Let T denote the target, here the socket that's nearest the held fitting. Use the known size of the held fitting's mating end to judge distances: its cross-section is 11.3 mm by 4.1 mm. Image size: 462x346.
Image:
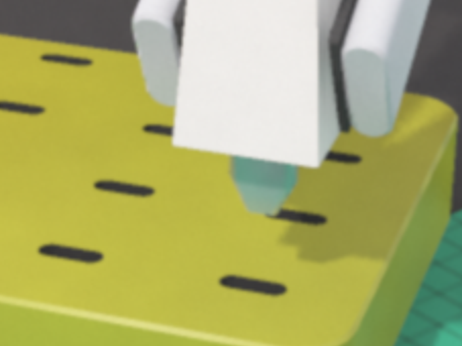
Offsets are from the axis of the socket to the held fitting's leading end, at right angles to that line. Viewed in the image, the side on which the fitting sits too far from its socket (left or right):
Right

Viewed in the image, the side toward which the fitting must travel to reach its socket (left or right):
Left

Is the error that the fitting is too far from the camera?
No
